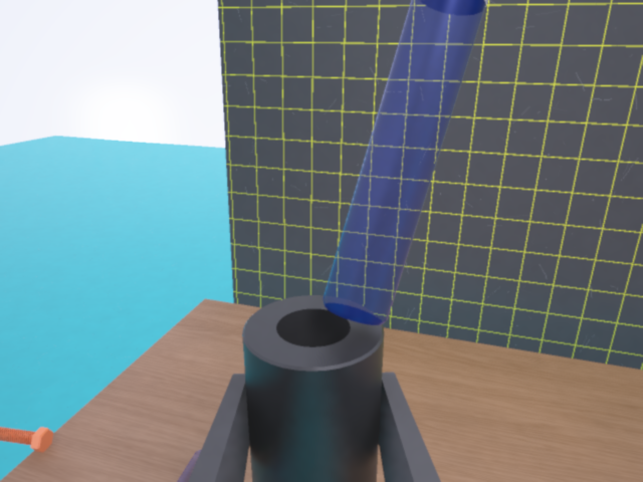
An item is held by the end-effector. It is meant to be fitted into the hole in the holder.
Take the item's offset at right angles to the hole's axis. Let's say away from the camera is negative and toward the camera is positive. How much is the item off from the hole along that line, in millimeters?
+1.8 mm

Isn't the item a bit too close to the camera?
Yes

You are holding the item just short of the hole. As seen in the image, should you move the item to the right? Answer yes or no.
No

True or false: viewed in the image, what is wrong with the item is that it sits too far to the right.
True

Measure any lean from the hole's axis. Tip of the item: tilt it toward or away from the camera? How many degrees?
Away, 15°

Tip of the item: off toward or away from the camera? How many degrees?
Toward, 15°

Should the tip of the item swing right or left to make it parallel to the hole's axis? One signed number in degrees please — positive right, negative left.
+16

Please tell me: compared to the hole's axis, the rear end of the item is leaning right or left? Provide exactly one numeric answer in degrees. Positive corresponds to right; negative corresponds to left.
+16
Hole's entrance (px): [313, 326]
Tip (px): [353, 313]
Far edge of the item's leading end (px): [350, 306]
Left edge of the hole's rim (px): [276, 326]
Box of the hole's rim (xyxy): [276, 308, 350, 347]
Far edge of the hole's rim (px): [314, 308]
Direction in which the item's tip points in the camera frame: [-0.28, 0.95, 0.10]
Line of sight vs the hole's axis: 59°
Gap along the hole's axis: 3.7 mm
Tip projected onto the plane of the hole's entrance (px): [353, 332]
